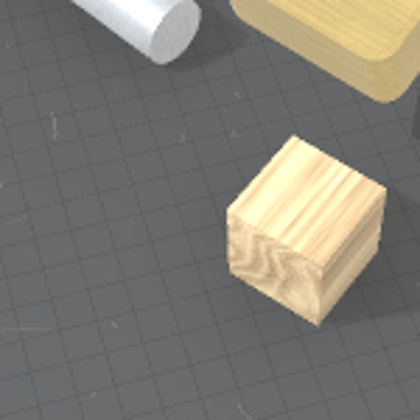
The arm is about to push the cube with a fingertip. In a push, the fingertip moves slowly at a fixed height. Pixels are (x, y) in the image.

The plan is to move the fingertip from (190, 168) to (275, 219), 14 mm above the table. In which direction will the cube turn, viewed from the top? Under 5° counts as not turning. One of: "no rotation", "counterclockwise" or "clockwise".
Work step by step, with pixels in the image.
In the image, it goes mostly right.
The center of mass is at (305, 231). Projected to the push's height, it's at (305, 237).
The push's line passes through the center of mass.
Pushing right, through the center of mass, slides it with almost no turn.
Answer: no rotation
